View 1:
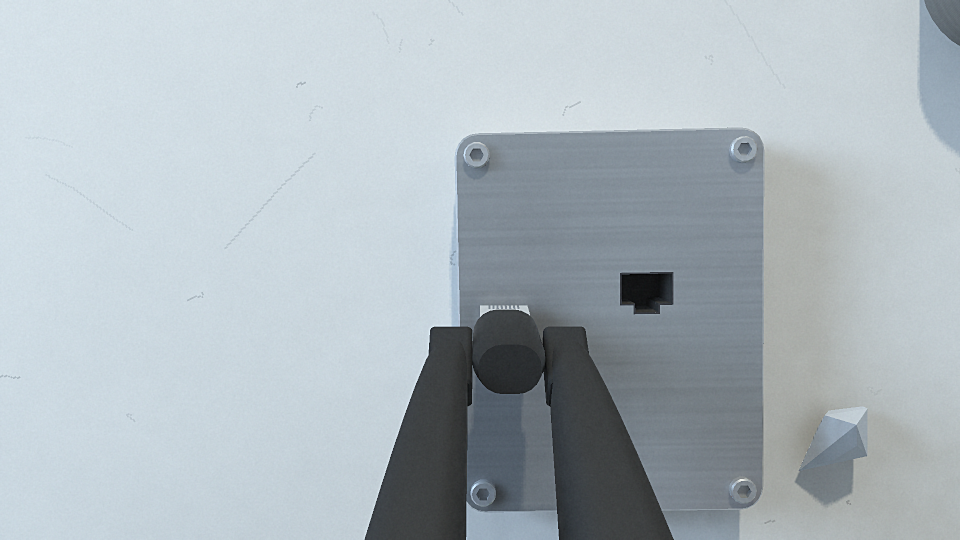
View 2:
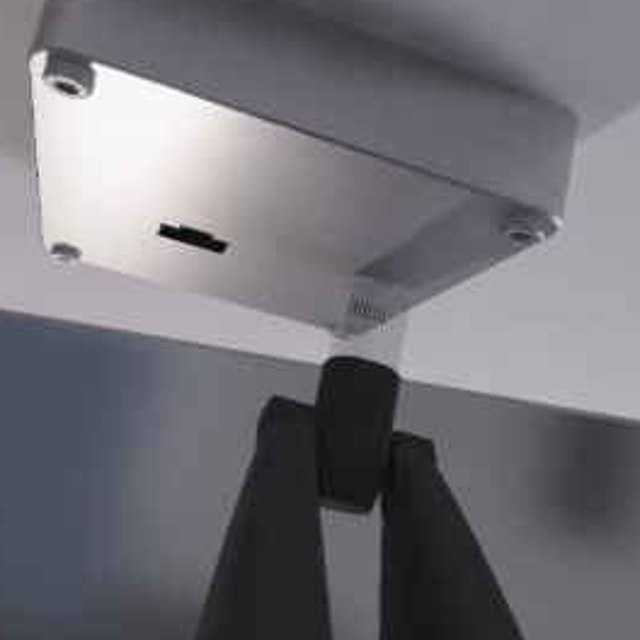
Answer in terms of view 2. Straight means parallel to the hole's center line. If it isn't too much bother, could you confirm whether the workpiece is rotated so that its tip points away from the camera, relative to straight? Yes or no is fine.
Yes

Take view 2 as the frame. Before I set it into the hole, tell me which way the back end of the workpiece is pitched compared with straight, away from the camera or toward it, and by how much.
Toward the camera by 6.8°

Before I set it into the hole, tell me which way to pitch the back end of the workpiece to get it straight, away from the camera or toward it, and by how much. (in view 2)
Away from the camera by 6.8°

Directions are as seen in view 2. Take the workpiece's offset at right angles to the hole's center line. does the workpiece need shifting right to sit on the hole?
no

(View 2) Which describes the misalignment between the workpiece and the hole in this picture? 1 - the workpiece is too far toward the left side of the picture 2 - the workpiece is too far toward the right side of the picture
2
